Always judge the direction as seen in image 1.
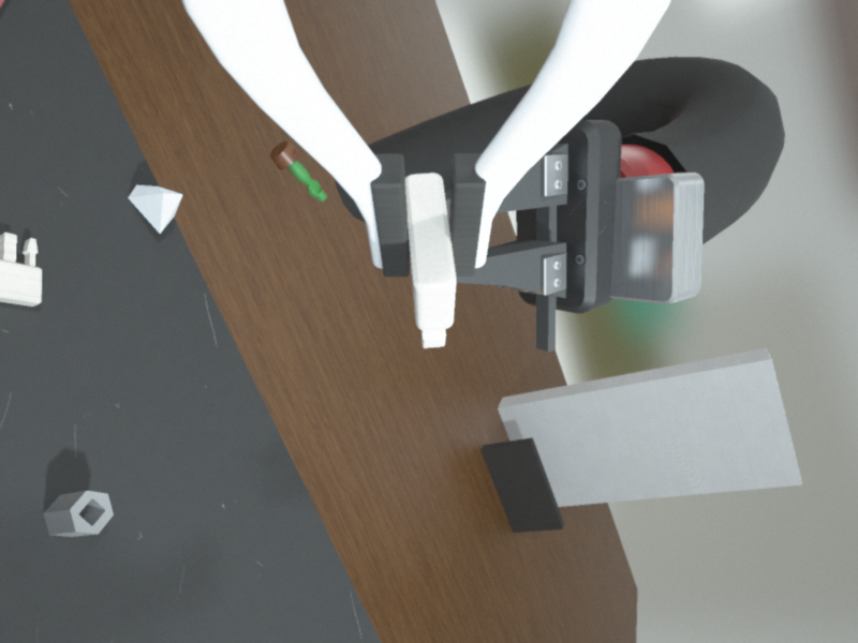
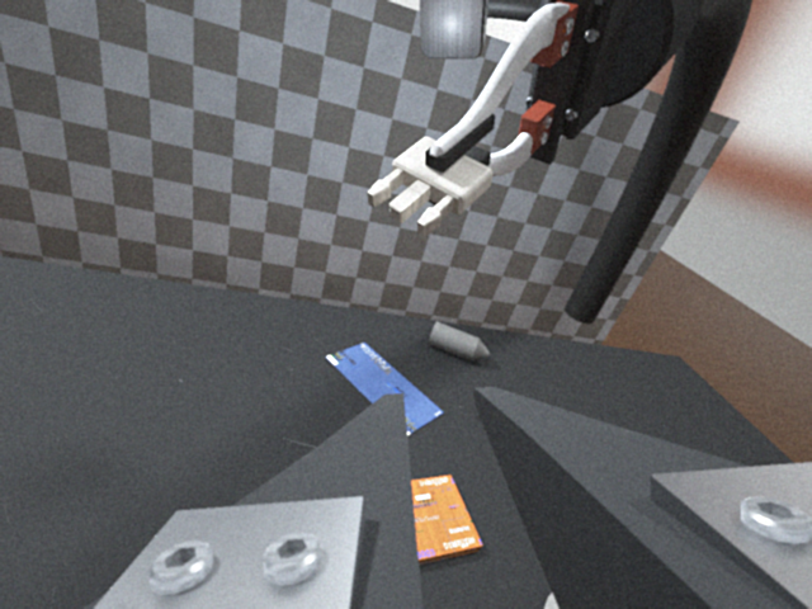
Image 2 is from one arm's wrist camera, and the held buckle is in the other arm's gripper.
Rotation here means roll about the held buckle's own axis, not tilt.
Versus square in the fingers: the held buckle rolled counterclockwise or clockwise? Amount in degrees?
counterclockwise, 5°

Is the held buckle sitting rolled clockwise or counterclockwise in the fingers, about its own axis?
counterclockwise
